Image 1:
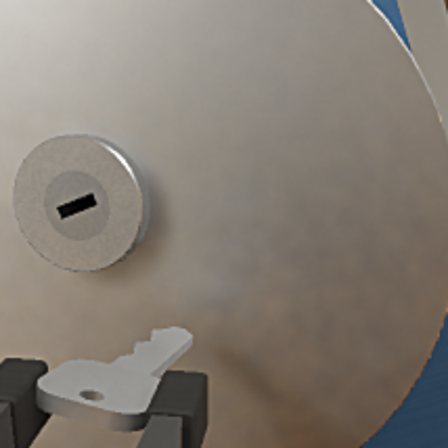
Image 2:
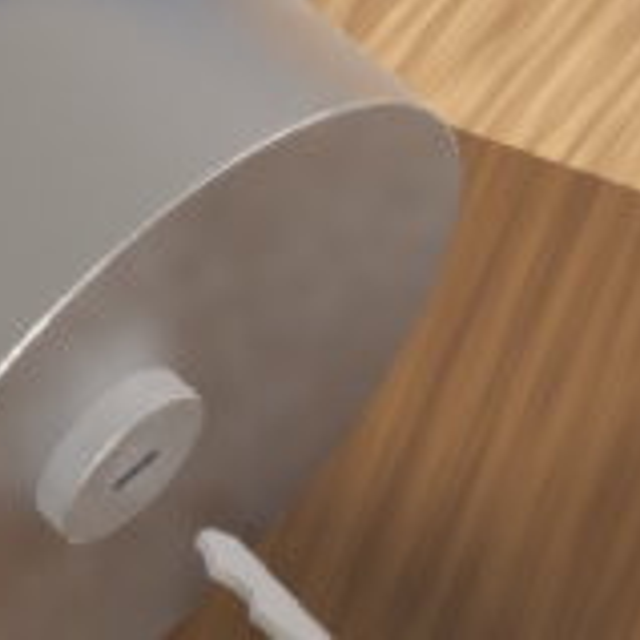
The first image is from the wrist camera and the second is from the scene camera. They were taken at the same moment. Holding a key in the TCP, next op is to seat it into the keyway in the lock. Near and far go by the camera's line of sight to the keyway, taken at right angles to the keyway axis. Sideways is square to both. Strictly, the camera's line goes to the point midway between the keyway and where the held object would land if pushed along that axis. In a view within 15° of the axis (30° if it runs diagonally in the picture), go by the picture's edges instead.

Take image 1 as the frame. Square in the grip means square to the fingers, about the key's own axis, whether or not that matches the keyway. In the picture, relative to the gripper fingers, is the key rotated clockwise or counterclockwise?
It's rotated clockwise.
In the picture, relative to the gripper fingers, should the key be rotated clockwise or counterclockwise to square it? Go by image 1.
It should be rotated counterclockwise.
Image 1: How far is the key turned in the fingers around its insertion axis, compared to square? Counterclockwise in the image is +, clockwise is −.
-9°
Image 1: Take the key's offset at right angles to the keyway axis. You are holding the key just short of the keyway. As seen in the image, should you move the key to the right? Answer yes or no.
No
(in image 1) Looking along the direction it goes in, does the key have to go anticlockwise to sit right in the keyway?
Yes
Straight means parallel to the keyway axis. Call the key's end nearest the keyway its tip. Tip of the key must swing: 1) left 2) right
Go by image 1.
1
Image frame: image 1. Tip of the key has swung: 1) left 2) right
2
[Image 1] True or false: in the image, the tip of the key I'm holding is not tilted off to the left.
True
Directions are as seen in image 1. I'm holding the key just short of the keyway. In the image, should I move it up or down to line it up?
up
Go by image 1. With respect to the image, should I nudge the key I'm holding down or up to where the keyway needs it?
up
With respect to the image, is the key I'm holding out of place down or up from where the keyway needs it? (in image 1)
down
